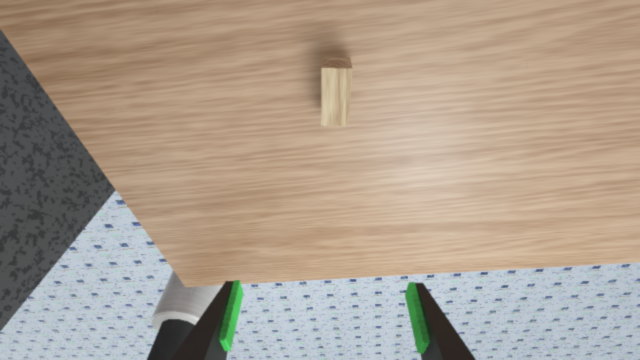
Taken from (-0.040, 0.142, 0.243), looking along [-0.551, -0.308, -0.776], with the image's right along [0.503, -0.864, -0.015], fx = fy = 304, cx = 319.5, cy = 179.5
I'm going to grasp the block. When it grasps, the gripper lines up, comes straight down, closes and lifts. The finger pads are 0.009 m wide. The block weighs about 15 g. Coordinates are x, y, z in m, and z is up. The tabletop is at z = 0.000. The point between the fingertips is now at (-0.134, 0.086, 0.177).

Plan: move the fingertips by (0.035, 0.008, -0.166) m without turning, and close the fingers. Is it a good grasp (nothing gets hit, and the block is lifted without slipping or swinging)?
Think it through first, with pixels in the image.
Open fingertips: (296, 60) and (383, 60)
Their height above the table: 0.010 m
Way in: clear.
The fingers overlap it by 0.014 m from their tips.
Width at the pads: 0.021 m
Once gripped, the pads press on it head-on.
Weight: about 15 g
Center of mass: (335, 92), 0.022 m horizontally from the middle of where it's gripped
The pads can hold that.
Answer: Yes.
